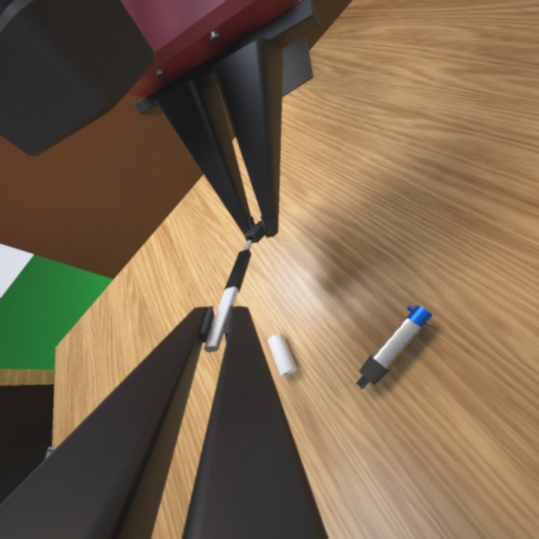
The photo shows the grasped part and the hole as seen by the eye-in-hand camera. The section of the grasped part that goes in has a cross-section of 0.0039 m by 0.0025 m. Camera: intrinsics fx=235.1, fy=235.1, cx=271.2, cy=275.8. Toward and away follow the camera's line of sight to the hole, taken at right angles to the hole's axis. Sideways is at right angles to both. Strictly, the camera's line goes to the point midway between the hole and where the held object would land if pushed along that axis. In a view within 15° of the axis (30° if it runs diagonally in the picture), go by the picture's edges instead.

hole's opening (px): (250, 238)
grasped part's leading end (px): (249, 242)
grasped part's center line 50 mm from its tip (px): (228, 299)
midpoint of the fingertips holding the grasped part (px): (222, 310)
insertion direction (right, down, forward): [0.36, -0.54, 0.76]
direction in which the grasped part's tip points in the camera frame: [0.10, -0.61, 0.79]
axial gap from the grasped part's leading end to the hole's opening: 6 mm
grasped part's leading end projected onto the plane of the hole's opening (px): (253, 238)
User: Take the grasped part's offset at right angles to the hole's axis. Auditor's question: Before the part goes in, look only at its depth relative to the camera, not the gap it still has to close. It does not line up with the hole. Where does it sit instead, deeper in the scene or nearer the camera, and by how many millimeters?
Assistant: Nearer the camera, 2 mm
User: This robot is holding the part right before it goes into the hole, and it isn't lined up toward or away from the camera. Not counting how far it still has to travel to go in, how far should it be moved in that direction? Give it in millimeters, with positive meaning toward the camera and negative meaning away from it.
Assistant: -2 mm
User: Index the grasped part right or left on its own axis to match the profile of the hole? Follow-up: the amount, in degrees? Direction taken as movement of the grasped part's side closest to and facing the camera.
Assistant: Can't tell exactly from this view: probably between 34° left and 13° right. I'd look again from closer, or from another side.
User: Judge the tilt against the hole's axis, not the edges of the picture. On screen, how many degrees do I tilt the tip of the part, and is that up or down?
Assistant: 13°, down
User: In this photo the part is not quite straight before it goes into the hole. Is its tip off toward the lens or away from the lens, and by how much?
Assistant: Away from the lens, 9°
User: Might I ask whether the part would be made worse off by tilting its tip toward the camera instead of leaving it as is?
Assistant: No
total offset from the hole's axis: 2 mm
